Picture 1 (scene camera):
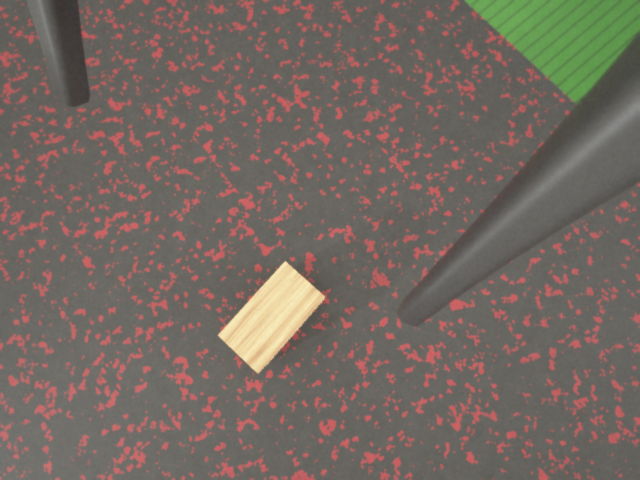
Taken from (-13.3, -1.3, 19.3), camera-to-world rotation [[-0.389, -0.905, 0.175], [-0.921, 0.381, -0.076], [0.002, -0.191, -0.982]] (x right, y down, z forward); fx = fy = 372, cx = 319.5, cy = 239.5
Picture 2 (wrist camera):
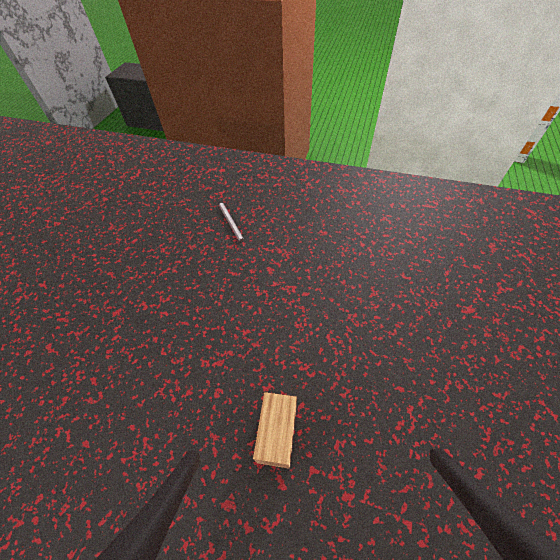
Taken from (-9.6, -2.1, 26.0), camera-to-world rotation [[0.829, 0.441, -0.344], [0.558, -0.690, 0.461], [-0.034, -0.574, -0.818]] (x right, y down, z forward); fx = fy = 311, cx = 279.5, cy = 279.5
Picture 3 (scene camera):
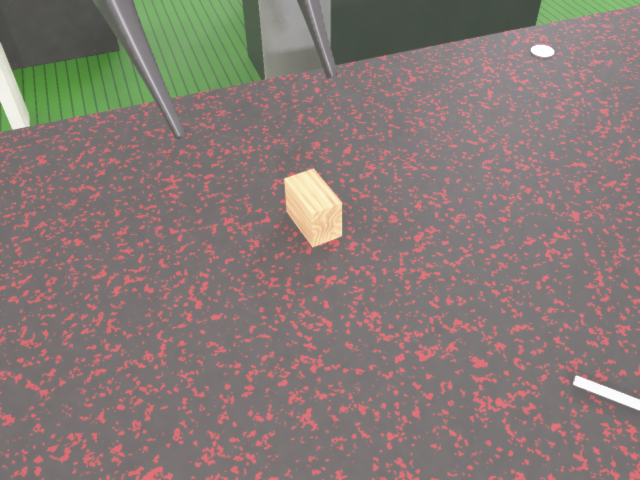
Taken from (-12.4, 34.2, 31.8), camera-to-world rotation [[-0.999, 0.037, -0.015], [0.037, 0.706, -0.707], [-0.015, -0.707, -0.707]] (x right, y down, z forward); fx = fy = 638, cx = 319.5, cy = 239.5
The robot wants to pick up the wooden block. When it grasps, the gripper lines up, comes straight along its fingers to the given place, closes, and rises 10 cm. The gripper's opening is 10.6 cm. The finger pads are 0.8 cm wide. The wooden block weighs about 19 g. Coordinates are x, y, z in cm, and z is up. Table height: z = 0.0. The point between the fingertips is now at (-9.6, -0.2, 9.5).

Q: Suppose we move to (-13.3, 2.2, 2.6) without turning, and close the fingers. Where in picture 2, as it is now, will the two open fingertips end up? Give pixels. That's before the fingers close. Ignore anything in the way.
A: (207, 403) and (354, 400)

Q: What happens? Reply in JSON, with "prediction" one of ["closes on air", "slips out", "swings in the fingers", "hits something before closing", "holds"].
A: {"prediction": "holds"}

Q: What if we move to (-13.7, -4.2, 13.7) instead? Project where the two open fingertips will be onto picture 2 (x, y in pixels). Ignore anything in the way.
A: (0, 479) and (311, 477)

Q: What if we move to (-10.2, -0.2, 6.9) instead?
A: (203, 456) and (400, 454)

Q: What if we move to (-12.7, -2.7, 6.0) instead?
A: (144, 471) and (336, 469)

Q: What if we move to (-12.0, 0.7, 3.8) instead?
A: (204, 430) and (366, 428)

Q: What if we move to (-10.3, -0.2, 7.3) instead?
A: (200, 453) and (400, 451)

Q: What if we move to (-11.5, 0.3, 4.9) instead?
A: (201, 438) and (374, 436)
